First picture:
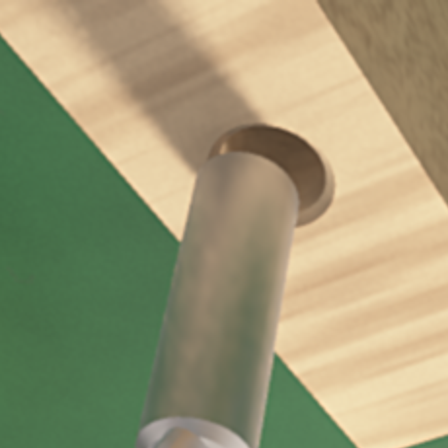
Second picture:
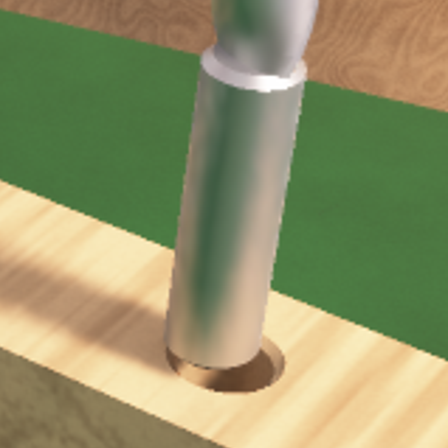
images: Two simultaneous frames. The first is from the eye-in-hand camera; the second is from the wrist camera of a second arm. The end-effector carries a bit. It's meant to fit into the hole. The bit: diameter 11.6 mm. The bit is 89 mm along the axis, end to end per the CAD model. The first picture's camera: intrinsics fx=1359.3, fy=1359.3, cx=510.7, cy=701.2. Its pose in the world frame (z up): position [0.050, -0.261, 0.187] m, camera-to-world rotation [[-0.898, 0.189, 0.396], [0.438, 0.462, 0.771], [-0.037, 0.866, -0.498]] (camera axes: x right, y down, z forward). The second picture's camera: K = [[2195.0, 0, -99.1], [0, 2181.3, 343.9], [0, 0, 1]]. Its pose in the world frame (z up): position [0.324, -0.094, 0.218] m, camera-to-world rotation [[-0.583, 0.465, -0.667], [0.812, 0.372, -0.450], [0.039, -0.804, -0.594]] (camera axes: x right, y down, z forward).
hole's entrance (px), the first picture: (271, 178)
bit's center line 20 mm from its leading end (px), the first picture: (222, 318)
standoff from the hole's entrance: 2.1 mm
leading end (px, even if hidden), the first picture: (248, 188)
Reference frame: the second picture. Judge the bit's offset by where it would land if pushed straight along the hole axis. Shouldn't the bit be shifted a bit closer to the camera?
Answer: No
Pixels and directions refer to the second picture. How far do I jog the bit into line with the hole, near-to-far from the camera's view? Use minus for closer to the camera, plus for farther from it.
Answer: +1.3 mm
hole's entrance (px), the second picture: (225, 357)
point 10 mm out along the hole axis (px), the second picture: (236, 290)
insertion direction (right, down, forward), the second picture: [-0.04, 0.80, 0.59]
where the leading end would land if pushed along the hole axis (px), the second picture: (208, 361)
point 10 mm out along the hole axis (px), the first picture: (260, 239)
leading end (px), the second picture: (210, 346)
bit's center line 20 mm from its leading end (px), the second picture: (231, 207)
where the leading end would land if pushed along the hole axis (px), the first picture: (250, 175)
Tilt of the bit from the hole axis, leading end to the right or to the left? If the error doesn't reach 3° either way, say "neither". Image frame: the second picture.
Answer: neither
